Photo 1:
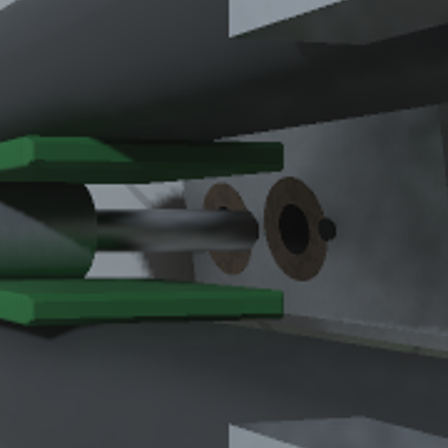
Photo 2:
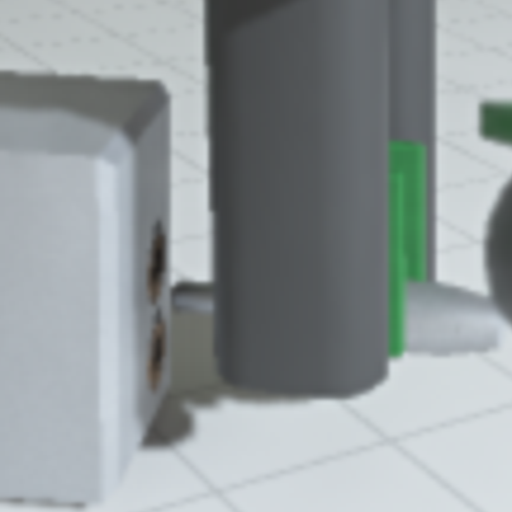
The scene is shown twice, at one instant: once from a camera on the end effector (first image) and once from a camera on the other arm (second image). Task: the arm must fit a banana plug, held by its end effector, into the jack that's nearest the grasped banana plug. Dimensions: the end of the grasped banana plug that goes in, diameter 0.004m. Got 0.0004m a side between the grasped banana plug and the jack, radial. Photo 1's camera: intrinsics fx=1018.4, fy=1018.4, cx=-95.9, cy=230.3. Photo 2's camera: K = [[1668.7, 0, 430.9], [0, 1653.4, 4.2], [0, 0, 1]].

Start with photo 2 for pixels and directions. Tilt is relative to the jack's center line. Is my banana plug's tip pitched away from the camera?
Yes.
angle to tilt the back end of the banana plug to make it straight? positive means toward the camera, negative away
-8°
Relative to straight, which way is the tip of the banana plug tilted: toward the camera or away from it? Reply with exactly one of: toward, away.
away
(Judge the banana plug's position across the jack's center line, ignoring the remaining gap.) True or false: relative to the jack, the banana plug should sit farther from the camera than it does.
False
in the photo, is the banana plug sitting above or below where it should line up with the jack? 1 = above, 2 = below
2
